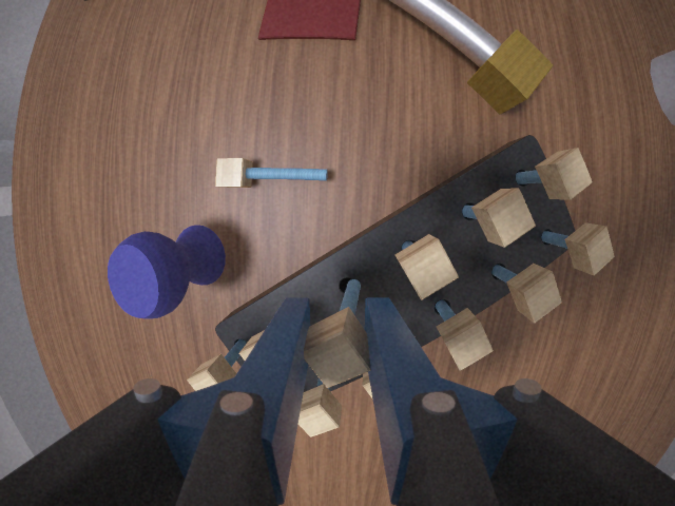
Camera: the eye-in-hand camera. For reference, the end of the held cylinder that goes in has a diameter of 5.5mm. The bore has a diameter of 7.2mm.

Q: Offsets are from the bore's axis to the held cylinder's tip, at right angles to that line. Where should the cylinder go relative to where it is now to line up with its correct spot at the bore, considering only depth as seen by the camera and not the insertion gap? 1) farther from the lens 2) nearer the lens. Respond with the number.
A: 1

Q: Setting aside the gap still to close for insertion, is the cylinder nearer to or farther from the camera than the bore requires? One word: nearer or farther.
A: nearer

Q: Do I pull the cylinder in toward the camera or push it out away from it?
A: Push it out away from the camera, 2.5 mm.

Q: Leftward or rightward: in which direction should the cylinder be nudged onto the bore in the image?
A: Leftward

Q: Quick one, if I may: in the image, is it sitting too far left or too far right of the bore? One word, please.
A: right

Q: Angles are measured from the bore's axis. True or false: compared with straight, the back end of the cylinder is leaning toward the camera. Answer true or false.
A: false

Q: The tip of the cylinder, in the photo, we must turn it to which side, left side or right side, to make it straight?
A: left

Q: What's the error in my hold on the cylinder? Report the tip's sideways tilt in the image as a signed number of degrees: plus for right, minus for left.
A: 3°
